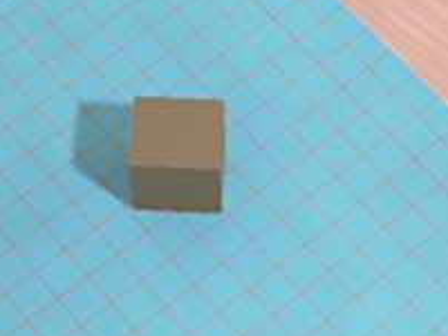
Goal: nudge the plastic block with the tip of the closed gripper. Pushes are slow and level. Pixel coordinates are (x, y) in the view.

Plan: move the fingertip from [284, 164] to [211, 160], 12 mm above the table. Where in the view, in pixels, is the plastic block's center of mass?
[178, 156]

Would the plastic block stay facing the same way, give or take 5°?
Yes
